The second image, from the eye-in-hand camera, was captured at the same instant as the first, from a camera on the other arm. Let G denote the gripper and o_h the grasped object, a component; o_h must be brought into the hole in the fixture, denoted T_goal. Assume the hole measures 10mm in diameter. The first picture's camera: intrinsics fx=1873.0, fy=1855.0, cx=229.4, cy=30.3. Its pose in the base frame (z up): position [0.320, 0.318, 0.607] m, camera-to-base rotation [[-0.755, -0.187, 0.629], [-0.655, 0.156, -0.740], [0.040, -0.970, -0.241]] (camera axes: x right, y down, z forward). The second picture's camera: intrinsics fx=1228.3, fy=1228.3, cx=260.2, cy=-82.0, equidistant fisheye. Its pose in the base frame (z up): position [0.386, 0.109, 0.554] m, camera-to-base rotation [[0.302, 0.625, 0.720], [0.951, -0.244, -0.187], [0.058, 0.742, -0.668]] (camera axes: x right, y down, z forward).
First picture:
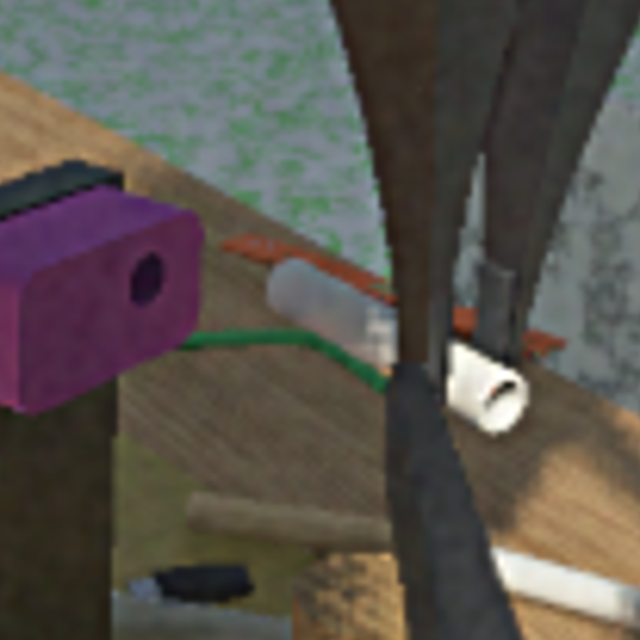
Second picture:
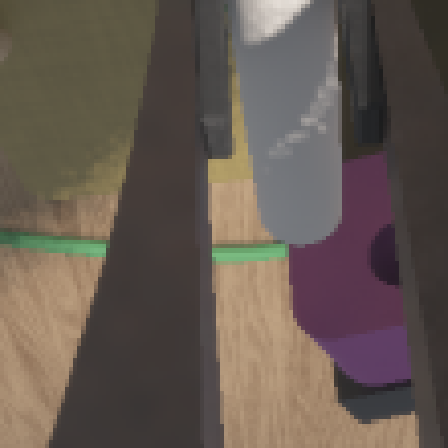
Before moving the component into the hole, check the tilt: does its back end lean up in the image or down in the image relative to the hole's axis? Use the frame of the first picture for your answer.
down

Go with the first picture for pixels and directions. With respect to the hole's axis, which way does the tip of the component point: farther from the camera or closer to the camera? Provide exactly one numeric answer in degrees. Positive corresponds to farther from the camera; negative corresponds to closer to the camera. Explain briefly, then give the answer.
If it were straight, the component would be seen about 59° from end-on
It's seen about 43° from end-on
Its back end leans 59 - 43 = 16° closer to the camera, so its tip points farther from the camera
Answer: 16

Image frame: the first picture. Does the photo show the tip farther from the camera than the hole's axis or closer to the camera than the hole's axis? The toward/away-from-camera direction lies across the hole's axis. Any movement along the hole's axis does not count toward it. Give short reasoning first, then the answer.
The first picture: tip at (288, 285), hole at (147, 280)
The second picture: tip at (300, 208), hole at (403, 251)
Let g be the gap along the axis, d the offset away from the first picture's camera, and s the offset downward in the first picture
s ≈ -6.6 mm
In the first picture it looks 23.4 mm out along the axis: 0.81 g + 0.58 d + 0.01 s = 23.4
In the second picture it looks -6.8 mm across the axis (right is positive): -0.63 d + 0.77 s = -6.8
Solving: g = 27.0 mm, d = 2.7 mm
Answer: farther
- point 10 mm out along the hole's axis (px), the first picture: (191, 294)
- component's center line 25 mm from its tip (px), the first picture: (381, 337)
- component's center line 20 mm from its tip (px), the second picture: (291, 112)
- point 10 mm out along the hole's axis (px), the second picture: (382, 221)
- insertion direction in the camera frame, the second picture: [0.37, 0.61, 0.71]
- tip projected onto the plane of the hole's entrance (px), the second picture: (370, 292)
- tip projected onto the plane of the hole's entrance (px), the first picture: (166, 247)

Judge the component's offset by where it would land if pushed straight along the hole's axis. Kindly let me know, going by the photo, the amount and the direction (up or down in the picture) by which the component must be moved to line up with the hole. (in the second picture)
Up, 5.1 mm

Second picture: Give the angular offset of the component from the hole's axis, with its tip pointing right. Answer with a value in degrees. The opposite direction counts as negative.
-18
